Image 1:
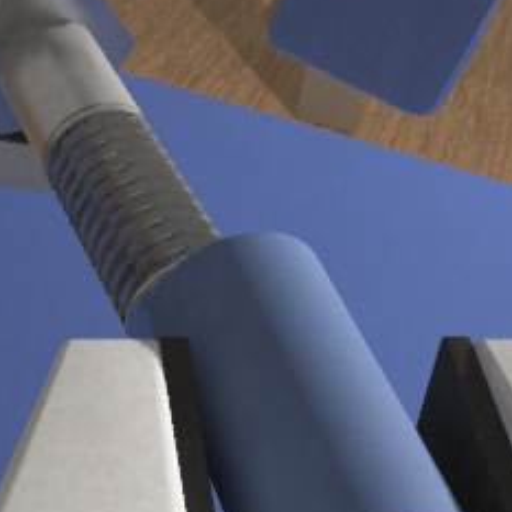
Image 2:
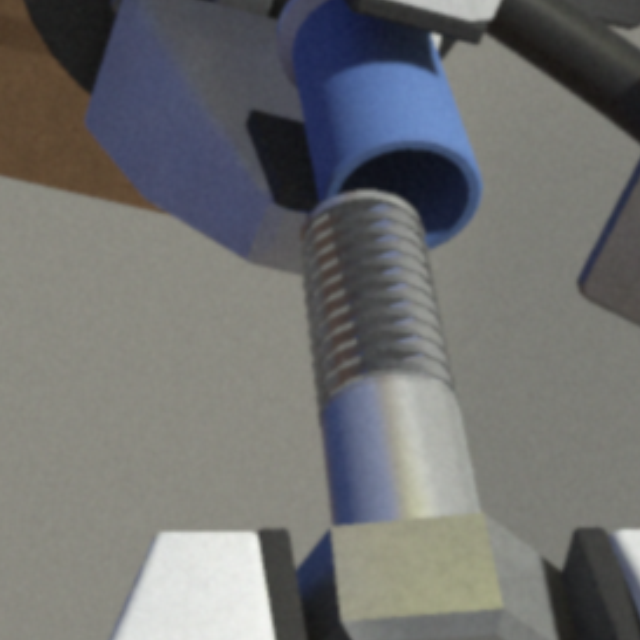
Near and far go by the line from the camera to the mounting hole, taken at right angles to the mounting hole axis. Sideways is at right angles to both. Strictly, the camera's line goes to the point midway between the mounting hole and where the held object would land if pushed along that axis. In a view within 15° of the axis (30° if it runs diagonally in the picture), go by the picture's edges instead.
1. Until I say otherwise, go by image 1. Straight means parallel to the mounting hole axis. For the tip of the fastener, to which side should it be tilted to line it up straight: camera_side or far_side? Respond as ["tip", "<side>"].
["tip", "camera_side"]

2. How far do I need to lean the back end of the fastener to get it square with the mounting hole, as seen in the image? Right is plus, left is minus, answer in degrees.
5°

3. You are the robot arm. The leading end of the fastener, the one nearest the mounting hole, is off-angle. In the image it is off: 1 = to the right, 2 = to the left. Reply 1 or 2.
1

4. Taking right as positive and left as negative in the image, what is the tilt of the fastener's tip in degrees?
5°

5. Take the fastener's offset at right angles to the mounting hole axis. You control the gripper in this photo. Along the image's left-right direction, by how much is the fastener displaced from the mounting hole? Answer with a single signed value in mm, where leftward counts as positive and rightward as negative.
+4 mm

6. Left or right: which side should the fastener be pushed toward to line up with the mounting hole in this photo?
right

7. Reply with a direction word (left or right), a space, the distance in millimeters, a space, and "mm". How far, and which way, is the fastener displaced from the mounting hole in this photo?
left 4 mm

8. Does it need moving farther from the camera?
No.
